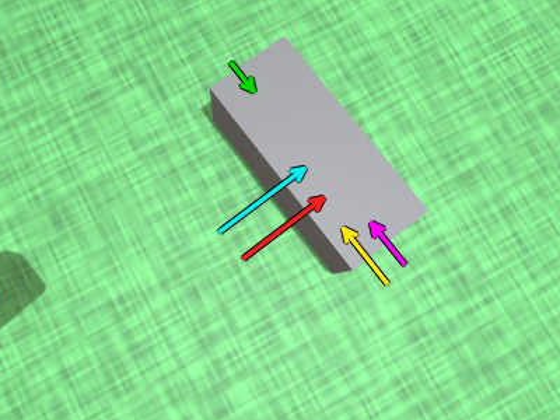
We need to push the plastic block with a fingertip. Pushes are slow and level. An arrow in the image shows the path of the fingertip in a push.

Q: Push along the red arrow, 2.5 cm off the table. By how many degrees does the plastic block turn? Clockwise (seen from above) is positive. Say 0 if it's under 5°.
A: -21
